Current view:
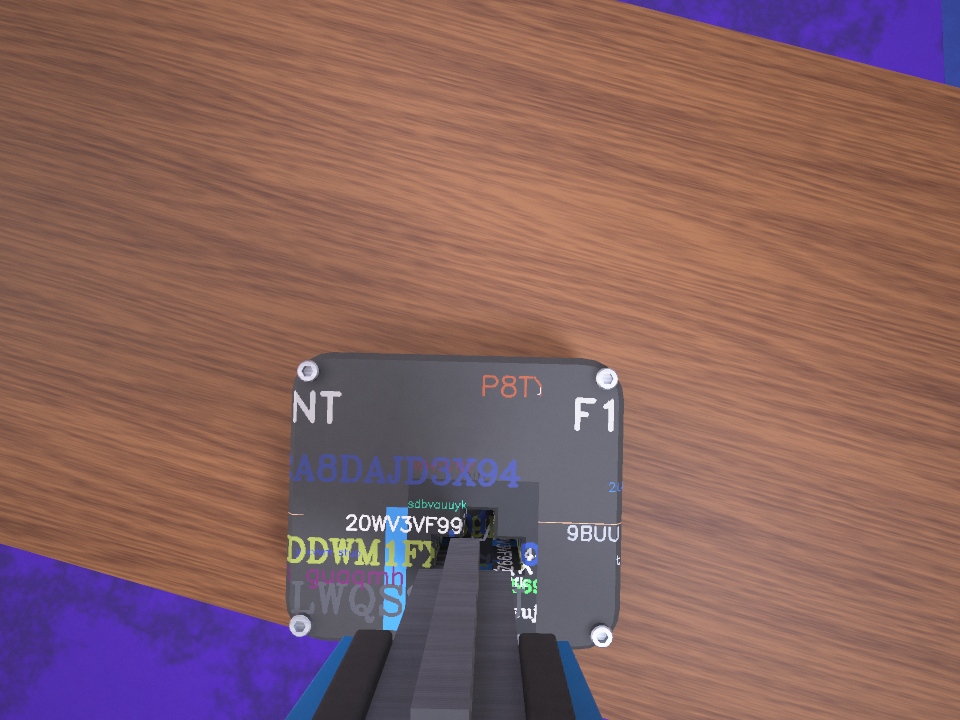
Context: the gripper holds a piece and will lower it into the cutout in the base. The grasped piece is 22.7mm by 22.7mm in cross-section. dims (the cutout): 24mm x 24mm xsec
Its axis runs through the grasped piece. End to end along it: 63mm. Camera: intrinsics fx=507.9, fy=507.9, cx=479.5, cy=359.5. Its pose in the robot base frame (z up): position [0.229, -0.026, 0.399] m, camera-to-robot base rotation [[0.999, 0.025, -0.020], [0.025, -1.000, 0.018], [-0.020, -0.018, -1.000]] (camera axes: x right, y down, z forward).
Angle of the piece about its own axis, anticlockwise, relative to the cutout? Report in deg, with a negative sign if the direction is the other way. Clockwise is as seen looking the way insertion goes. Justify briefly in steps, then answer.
Across its leading end, its midline runs from [418, 583] to [510, 585]
Matched to the cutout, that would run from [418, 582] to [510, 585]
So it's rolled about 1° anticlockwise
Final answer: 1

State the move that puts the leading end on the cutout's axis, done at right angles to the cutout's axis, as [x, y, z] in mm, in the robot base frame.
[2.9, 2.4, 0.0]

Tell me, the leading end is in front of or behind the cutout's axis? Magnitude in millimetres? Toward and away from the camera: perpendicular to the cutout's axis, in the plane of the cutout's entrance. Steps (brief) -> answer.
Leading end at [464, 584], cutout at [477, 554]
Gap along the axis ≈ 13.6 mm
Pushed straight in, it lands at [467, 563]
Its miss has a component of 9.7 px away from the viewer
Scale that way ≈ 3.68 px/mm
Offset = 9.7 / 3.68 = 2.6 mm
Final answer: behind, 2.6 mm

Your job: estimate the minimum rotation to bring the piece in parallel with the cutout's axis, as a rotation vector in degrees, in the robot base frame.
[0, 0, 0]

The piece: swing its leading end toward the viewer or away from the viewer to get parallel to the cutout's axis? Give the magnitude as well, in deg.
0°

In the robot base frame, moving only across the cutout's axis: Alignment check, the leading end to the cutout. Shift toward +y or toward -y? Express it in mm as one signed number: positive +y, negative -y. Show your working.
Move to the right ≈ 2.8 mm, along [1.00, -0.07, 0.00]
Move away from the viewer ≈ -2.6 mm, along [-0.07, -1.00, 0.00]
y: 2.8 × -0.07 + -2.6 × -1.0 = 2.4 mm
Final answer: 2.4

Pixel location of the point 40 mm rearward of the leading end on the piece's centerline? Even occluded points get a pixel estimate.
[452, 685]

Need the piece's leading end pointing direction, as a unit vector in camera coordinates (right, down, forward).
[0.02, 0.02, 1.00]

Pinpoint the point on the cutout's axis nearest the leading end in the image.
[476, 574]

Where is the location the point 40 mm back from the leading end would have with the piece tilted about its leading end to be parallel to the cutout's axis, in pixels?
[452, 685]
